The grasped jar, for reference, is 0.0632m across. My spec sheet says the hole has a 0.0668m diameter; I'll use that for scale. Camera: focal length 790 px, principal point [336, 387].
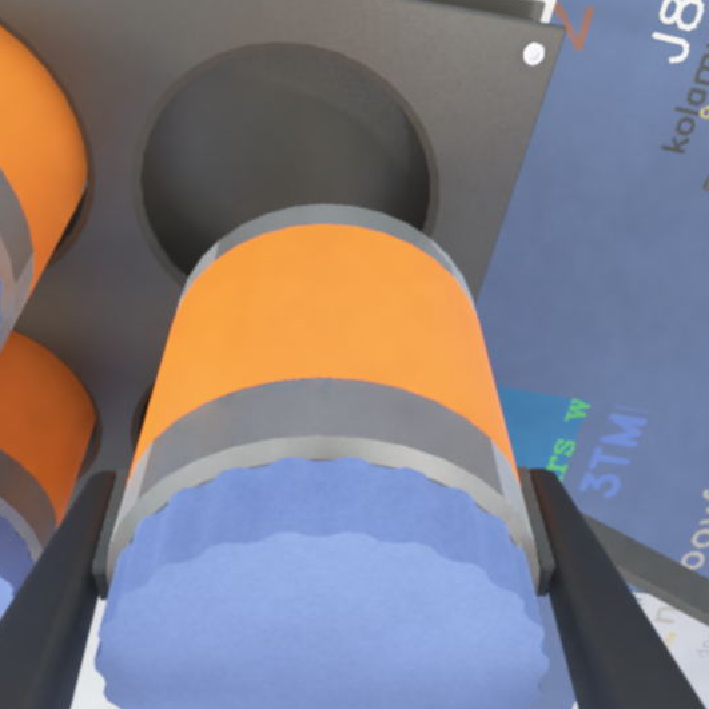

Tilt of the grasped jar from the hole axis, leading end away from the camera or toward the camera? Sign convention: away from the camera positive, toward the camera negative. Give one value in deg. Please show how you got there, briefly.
Leading end at [326, 336]
50 mm back along its center line: [324, 510]
If it were straight, that would be at [327, 514]
The difference has a component of 3.7 px toward the camera
At about 4.08 px/mm, that's 3.7 / 4.08 = 0.9 mm
Its back end leans asin(0.9 / 50) = 1° that way, so its leading end points away from the camera
Answer: +1
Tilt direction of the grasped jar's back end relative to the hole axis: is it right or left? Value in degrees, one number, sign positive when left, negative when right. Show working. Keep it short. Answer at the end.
Leading end at [326, 336]
50 mm back along its center line: [324, 510]
If it were straight, that would be at [327, 514]
The difference has a component of 3.7 px left
At about 6.07 px/mm, that's 3.7 / 6.07 = 0.6 mm
Its back end leans asin(0.6 / 50) = 1° that way, so its leading end points right
Answer: +1
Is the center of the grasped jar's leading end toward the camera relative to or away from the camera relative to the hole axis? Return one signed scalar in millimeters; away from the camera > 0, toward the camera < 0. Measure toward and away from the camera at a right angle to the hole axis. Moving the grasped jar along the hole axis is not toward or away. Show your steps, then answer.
Leading end at [326, 336], hole at [286, 202]
Gap along the axis ≈ 30.5 mm
Pushed straight in, it lands at [326, 263]
Its miss has a component of 58.7 px away from the camera
Scale that way ≈ 3.77 px/mm
Offset = 58.7 / 3.77 = 15.6 mm
Answer: +15.6
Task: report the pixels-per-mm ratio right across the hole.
4.3
